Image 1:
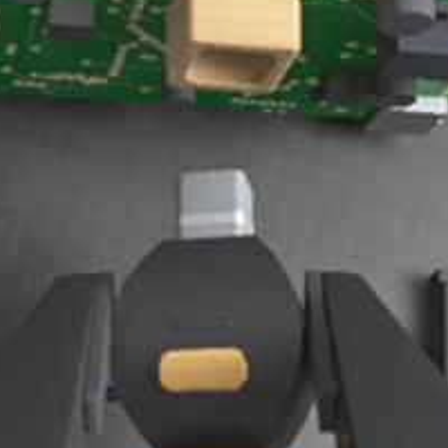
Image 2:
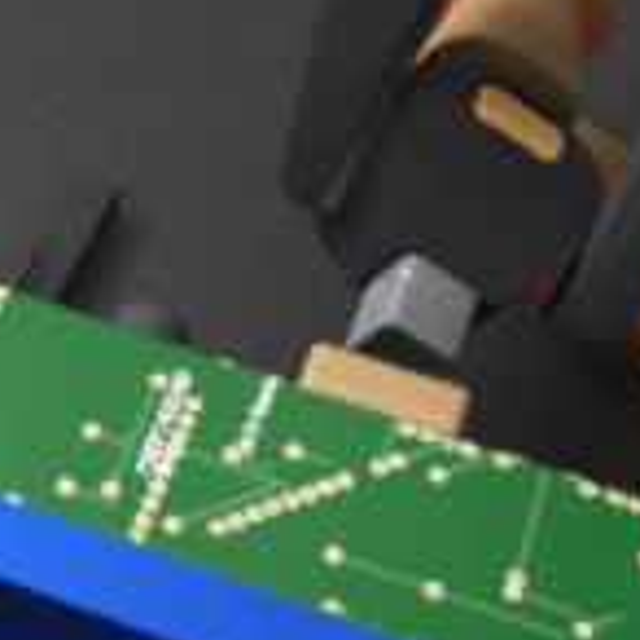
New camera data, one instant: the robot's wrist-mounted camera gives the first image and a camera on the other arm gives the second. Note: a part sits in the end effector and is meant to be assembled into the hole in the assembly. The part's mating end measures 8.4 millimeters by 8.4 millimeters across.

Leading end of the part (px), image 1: [214, 183]
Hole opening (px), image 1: [231, 68]
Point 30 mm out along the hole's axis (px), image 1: [233, 307]
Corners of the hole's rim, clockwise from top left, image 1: [201, 48], [280, 54], [259, 87], [184, 81]
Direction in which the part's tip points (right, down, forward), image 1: [0.02, -0.96, 0.28]
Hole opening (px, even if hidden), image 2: [378, 408]
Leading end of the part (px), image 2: [398, 360]
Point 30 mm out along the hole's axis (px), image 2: [463, 166]
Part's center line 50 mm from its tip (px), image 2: [519, 14]
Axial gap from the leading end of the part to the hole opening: 11.8 mm
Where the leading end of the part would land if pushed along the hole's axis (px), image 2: [364, 459]
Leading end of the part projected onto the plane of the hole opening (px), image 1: [213, 95]
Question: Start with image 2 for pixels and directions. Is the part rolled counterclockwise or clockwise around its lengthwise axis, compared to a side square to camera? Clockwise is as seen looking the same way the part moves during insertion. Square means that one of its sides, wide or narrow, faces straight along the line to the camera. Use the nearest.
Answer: Counterclockwise
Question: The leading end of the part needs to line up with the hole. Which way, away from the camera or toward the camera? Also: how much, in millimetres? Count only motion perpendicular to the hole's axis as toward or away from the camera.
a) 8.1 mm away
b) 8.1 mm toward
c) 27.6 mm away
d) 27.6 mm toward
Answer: b
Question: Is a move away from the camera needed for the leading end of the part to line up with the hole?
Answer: No
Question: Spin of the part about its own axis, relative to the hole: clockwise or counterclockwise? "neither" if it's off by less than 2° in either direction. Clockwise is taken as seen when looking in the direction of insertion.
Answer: Counterclockwise
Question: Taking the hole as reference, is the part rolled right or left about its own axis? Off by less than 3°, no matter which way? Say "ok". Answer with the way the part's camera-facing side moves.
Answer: Right
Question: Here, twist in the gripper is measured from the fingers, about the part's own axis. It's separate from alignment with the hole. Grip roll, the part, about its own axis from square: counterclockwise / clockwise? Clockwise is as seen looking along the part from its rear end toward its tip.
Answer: Counterclockwise
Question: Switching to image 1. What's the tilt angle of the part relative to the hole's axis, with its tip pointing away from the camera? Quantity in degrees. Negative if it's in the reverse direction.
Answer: 0.0
